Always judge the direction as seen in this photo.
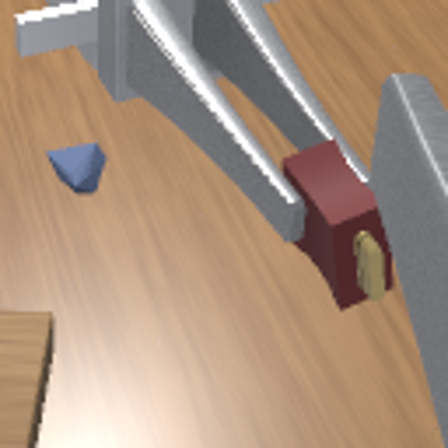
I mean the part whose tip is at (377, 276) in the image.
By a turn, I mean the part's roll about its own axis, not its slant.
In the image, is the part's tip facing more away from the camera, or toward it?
Toward
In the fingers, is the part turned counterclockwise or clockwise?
Counterclockwise
